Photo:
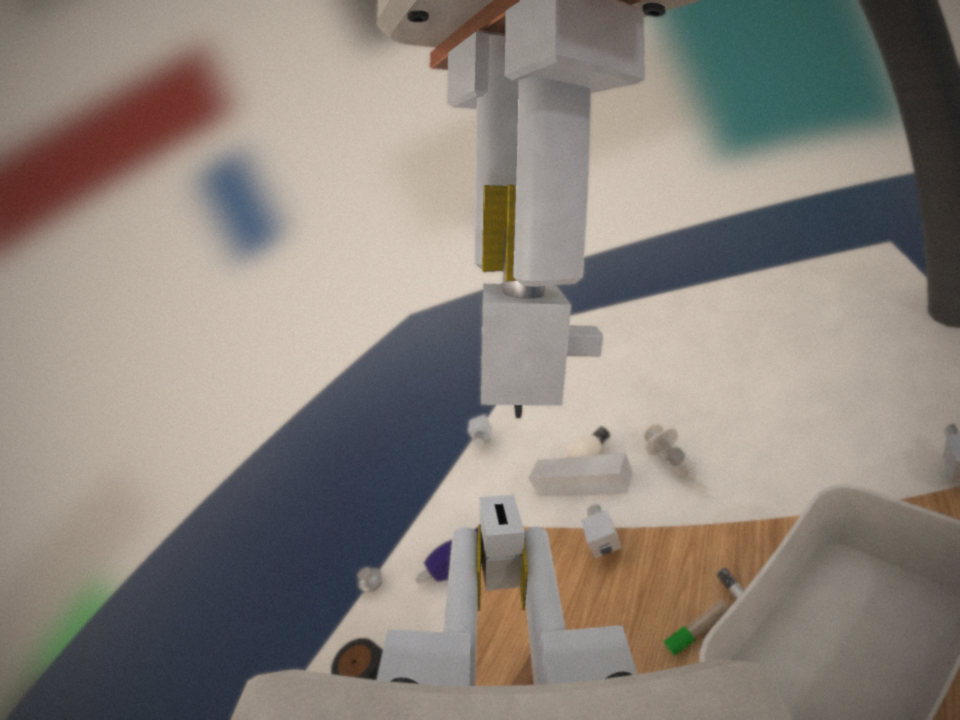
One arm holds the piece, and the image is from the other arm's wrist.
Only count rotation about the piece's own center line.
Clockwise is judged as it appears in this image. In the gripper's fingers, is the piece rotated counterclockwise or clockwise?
clockwise
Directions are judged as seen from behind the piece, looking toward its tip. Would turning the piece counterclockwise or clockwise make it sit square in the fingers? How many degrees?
counterclockwise, 25°
